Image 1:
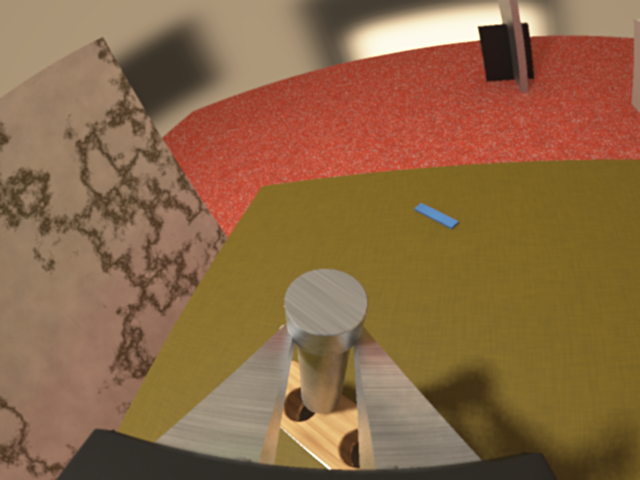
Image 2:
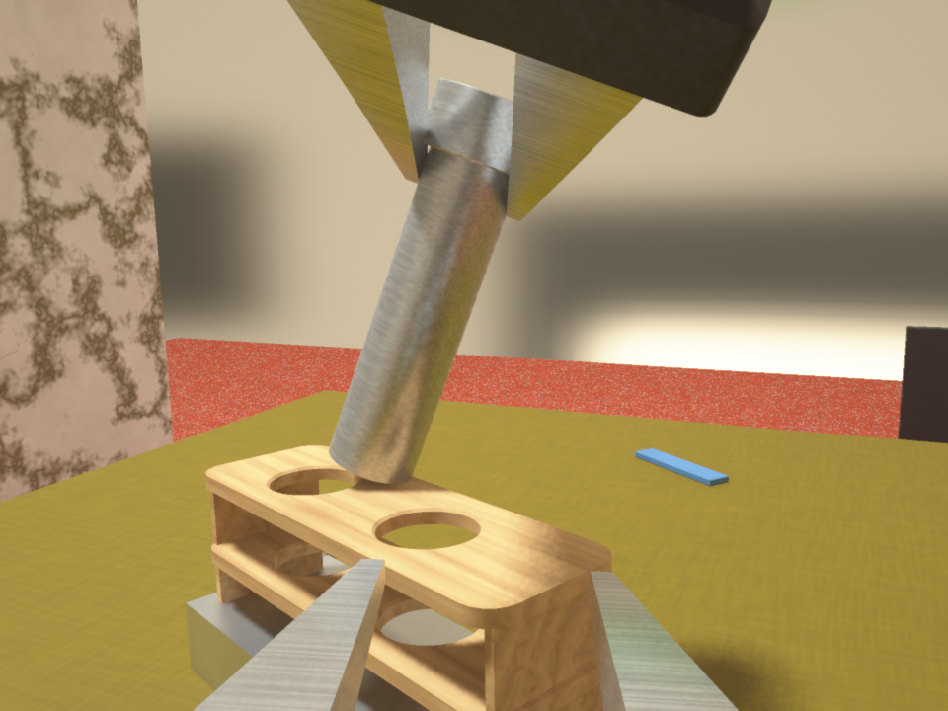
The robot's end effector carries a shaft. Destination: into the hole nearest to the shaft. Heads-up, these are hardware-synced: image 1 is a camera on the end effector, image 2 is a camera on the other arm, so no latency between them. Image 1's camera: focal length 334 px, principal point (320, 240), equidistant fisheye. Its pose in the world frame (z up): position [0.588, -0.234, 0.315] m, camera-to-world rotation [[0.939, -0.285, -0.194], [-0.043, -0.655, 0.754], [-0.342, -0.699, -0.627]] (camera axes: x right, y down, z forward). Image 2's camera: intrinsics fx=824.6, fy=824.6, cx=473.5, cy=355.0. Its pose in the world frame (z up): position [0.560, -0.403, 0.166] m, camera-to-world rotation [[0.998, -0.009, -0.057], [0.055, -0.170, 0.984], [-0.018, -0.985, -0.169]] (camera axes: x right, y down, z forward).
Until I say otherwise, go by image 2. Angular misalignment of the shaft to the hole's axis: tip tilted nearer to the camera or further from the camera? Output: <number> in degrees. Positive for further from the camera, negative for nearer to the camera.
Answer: 7
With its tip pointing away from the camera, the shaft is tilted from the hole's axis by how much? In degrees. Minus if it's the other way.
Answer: 7
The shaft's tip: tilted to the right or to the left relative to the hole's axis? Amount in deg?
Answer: Left, 20 deg
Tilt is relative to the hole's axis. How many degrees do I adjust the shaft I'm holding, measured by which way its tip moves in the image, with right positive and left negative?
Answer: 20°
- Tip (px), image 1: (321, 395)
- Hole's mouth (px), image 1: (300, 403)
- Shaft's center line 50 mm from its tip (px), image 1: (322, 369)
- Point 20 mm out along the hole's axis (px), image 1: (290, 395)
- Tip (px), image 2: (371, 462)
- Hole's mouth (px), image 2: (314, 479)
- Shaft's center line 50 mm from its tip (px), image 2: (418, 327)
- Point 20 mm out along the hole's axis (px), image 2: (311, 422)
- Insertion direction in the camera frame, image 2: [0.02, 0.99, 0.17]
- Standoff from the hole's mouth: 0.0055 m
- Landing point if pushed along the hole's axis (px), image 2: (371, 477)
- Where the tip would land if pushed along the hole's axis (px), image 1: (323, 397)
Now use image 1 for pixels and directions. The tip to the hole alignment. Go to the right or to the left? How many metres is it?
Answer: Left, 0.0192 m
